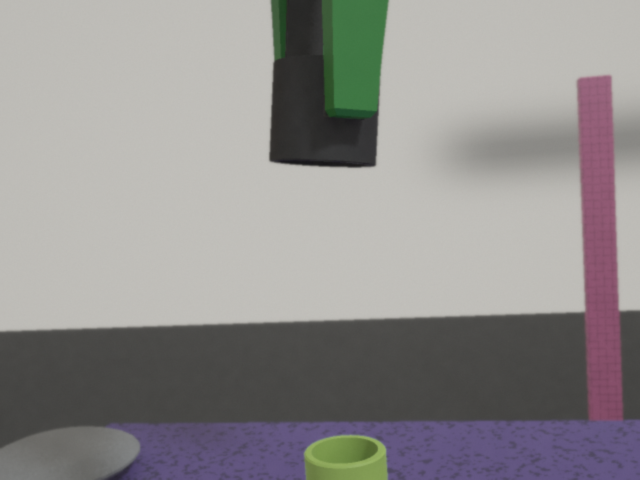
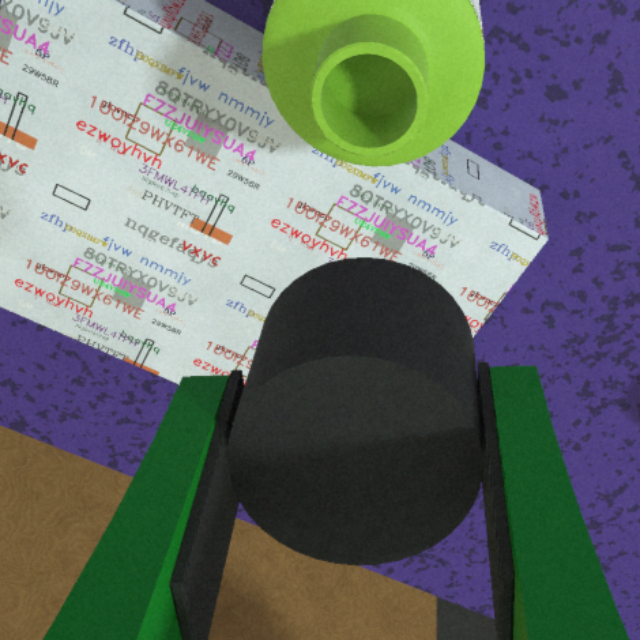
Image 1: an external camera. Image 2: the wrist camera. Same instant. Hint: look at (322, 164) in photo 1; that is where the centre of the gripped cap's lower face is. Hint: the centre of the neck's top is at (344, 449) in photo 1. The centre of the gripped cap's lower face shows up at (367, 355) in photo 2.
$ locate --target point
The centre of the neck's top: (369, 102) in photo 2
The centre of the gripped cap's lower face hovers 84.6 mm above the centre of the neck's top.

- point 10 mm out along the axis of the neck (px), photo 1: (342, 417)
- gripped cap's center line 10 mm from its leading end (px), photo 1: (324, 128)
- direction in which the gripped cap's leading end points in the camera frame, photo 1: [-0.05, 1.00, 0.05]
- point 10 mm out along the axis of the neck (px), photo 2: (366, 122)
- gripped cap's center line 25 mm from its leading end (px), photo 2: (356, 457)
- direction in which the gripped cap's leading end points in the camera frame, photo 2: [0.02, -0.53, 0.85]
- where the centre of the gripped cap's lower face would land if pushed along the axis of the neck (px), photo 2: (386, 112)
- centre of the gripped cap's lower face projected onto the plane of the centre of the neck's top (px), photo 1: (342, 455)
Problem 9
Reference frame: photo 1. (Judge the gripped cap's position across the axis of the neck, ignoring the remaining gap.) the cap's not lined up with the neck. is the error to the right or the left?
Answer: to the left
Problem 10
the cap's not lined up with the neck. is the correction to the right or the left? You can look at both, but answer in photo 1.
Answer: to the right
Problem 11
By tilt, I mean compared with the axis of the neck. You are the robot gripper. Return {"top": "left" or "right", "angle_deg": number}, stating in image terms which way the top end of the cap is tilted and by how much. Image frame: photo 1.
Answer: {"top": "right", "angle_deg": 7}
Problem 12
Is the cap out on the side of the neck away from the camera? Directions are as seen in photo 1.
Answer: No
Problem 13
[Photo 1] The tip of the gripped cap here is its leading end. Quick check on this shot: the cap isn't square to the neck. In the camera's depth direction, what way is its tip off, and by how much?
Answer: Toward the camera, 3°
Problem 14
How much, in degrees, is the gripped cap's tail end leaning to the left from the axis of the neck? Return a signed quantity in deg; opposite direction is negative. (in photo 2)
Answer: +1
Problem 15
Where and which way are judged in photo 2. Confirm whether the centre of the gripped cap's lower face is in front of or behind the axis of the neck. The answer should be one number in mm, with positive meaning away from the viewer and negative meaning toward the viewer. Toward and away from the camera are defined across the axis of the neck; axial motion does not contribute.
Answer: +1.6
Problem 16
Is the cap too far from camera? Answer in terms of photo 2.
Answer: Yes
